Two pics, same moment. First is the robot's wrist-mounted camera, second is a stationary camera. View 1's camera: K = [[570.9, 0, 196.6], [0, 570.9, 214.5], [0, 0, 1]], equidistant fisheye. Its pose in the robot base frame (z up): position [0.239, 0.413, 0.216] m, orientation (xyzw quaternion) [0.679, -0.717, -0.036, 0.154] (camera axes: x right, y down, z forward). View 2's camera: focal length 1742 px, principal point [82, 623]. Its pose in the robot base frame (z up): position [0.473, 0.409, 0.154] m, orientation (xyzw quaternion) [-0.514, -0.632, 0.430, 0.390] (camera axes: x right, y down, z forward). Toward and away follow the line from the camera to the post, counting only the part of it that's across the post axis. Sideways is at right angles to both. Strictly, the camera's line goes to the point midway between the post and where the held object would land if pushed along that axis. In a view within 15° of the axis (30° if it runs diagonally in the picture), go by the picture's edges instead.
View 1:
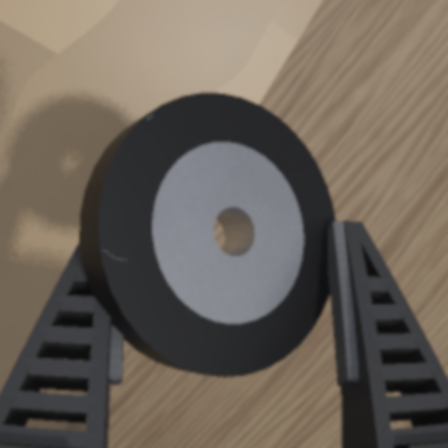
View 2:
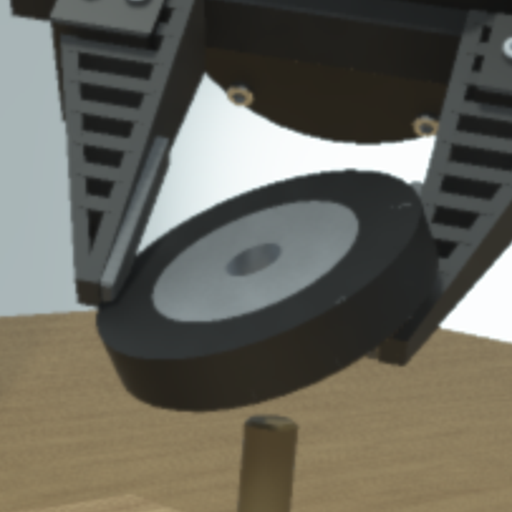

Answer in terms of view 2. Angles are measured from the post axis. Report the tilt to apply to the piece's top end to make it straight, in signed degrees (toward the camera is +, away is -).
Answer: -21°
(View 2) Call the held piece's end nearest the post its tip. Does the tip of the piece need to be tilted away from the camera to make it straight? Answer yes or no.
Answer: no
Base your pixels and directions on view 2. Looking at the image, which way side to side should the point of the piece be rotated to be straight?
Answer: Left
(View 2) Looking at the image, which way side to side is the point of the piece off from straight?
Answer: Right
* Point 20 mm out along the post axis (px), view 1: [205, 249]
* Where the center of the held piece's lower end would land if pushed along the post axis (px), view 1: [191, 214]
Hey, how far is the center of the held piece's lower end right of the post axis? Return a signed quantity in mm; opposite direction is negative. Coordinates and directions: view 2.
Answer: -0.8
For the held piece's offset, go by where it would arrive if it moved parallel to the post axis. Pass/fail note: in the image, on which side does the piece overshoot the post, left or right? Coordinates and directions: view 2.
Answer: Left
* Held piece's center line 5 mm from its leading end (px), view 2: [264, 287]
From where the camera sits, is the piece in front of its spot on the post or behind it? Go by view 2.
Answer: in front
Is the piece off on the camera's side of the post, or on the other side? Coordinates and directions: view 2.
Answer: the camera's side
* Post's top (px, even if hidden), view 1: [188, 220]
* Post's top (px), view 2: [271, 419]
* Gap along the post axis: 16.5 mm
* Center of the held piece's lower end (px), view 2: [275, 315]
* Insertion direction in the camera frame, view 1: [-0.17, -0.26, 0.95]
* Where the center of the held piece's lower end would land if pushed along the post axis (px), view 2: [266, 421]
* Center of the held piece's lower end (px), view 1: [205, 237]
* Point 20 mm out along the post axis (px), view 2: [282, 291]
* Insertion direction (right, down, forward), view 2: [-0.05, 0.94, 0.33]
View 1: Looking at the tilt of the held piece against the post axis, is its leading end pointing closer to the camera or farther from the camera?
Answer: Farther
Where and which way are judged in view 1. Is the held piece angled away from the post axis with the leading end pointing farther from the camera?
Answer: Yes
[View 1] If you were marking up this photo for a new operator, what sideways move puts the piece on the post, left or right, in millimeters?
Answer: Left, 1.2 mm
